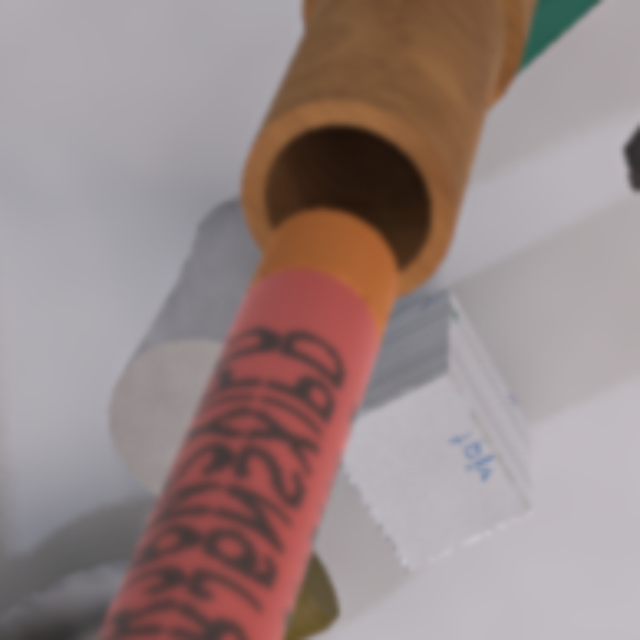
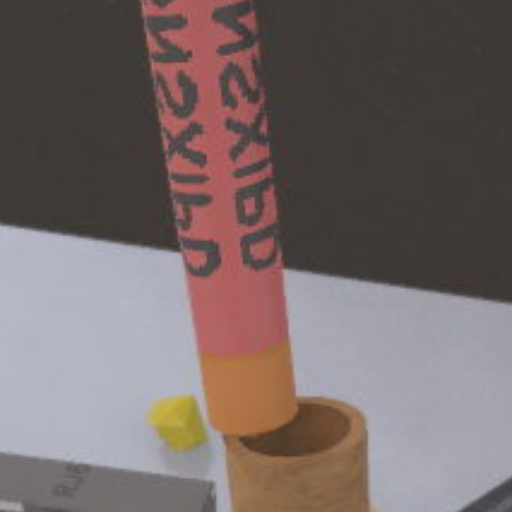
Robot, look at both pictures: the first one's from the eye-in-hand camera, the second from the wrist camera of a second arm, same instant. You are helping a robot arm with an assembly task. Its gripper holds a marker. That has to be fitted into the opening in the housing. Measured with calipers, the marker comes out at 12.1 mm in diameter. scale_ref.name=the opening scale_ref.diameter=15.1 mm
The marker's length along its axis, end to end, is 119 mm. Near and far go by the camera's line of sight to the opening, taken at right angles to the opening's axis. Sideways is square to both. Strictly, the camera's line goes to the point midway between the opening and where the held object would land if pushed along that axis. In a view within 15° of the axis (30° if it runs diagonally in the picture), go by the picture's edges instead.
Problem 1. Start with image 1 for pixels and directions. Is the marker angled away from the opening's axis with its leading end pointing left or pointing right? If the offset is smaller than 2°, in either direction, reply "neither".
neither

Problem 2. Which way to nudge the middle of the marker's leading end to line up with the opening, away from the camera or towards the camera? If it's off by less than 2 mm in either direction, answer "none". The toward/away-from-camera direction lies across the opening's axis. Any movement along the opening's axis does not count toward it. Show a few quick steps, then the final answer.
Image 1: leading end at (333, 267), opening at (348, 205)
Image 2: leading end at (253, 420), opening at (294, 429)
Let g be the gap along the axis, d the offset away from image 1's camera, and s the offset to the right in image 1
s ≈ 0.5 mm
In image 1 it looks 5.6 mm out along the axis: 0.44 g + 0.9 d = 5.6
In image 2 it looks 1.6 mm out along the axis: 0.89 g + 0.25 d - 0.39 s = 1.6
Solving: g = 0.3 mm, d = 6.1 mm
=> towards

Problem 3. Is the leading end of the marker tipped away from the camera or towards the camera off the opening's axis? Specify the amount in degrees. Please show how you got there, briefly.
If it were straight, the marker would be seen about 28° from end-on
It's seen about 30° from end-on
Its back end leans 30 - 28 = 2° away from the camera, so its leading end points towards the camera
=> towards, 2°
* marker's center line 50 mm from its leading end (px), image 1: (213, 584)
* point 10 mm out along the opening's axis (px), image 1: (331, 254)
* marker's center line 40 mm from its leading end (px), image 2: (210, 101)
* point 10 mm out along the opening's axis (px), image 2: (288, 358)
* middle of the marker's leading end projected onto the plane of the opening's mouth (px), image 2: (253, 423)
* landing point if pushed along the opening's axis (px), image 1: (333, 265)
